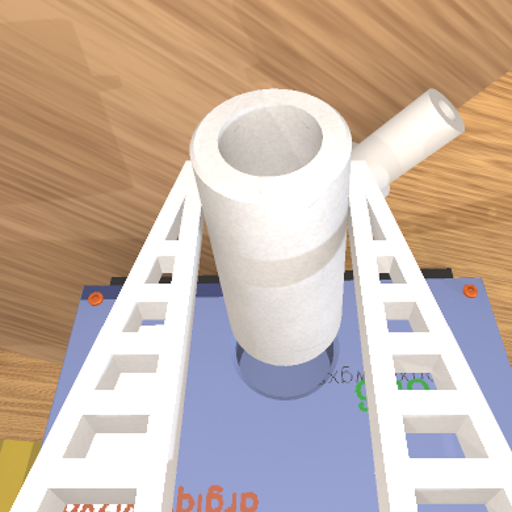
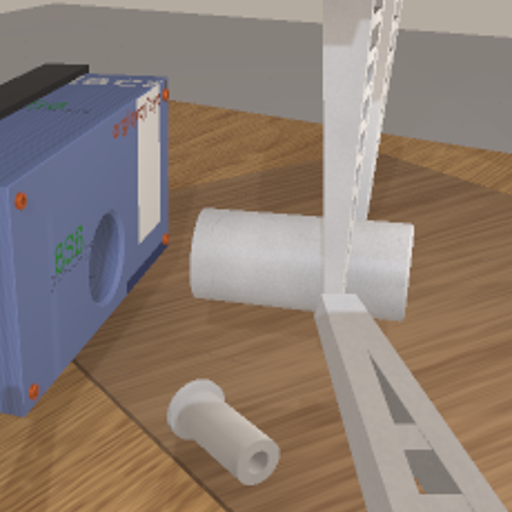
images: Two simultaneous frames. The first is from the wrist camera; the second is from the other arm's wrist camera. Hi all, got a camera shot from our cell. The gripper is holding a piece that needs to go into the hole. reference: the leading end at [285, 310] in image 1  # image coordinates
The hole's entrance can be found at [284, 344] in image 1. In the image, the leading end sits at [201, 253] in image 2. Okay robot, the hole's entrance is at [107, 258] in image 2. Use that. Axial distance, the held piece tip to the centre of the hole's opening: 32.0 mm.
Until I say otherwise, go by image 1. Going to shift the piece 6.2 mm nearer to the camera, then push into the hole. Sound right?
Not yet. That move goes the wrong way. Swing the piece's back end 2° to the right, pivoting on its leading end. Move the piece 6.2 mm further from the camera. Then guide it straight in.
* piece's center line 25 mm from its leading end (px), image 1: [280, 255]
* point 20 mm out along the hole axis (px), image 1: [284, 311]
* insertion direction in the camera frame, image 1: [0.01, 0.71, 0.70]
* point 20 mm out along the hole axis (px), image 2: [164, 266]
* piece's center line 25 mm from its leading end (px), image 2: [281, 260]
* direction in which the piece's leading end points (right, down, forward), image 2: [-0.92, -0.10, 0.37]
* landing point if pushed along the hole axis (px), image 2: [107, 241]
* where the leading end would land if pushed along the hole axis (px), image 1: [285, 364]
